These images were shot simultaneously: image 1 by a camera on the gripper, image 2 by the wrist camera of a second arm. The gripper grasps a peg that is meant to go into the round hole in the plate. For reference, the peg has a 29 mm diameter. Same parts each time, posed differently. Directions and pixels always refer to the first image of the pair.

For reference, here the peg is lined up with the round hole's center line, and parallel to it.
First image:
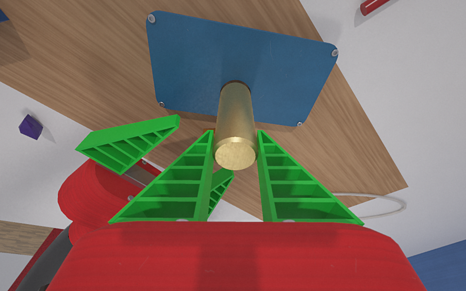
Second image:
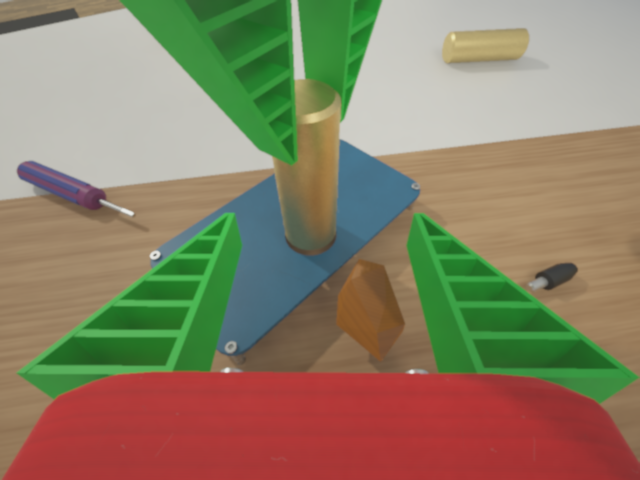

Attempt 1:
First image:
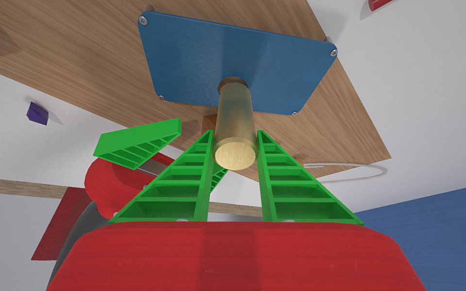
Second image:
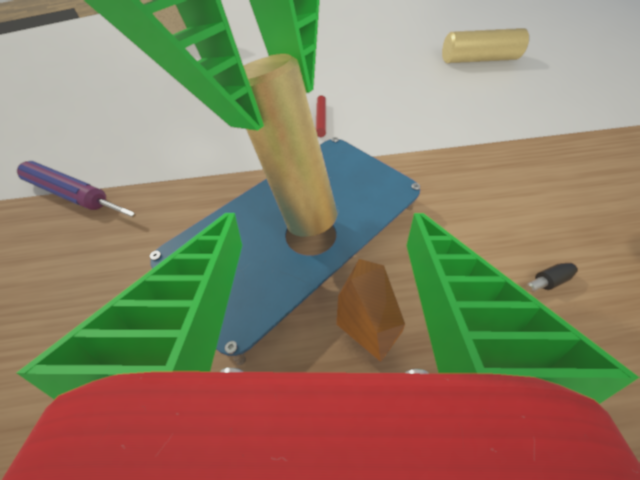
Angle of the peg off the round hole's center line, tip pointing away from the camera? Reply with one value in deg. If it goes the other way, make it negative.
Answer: +16
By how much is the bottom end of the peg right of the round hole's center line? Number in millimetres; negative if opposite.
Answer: +2.4
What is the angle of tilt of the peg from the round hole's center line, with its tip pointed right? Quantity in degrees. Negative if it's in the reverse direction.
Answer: 0
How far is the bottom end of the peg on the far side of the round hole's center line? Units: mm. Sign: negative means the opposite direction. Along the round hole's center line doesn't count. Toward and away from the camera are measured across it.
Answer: -0.1
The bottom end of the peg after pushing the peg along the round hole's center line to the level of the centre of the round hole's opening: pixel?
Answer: (235, 89)
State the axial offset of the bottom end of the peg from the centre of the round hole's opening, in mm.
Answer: 9.7 mm
